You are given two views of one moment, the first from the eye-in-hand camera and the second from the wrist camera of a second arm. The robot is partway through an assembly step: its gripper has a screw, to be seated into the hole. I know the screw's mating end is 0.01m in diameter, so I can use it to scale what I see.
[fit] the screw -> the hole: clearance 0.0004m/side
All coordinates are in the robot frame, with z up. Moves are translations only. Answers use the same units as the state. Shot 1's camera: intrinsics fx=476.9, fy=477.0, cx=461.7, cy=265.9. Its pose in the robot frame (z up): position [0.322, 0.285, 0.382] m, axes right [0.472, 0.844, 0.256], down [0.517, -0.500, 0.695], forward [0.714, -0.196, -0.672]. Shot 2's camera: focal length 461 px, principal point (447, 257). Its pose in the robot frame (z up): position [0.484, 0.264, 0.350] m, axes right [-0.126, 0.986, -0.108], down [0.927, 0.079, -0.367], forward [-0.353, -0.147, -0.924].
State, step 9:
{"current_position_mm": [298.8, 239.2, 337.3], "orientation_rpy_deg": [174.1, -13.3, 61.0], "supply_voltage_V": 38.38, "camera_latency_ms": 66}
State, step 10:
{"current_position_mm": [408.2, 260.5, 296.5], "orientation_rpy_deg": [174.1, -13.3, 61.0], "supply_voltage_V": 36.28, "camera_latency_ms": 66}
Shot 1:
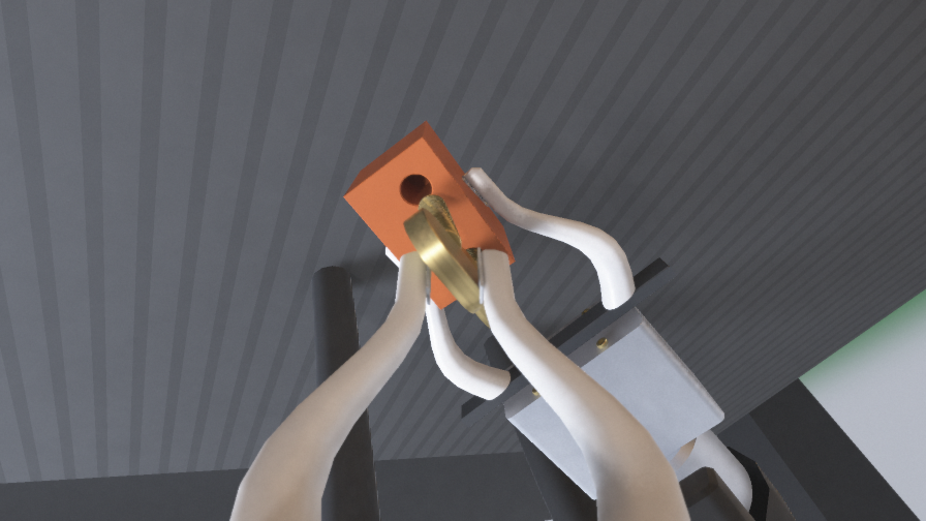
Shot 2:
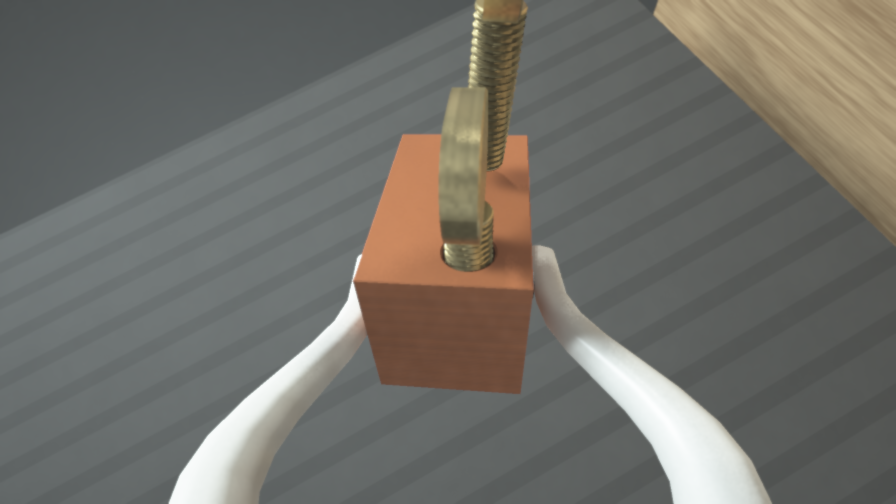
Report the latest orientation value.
[174.1, -13.3, 61.0]
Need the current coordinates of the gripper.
[408.2, 260.5, 296.5]
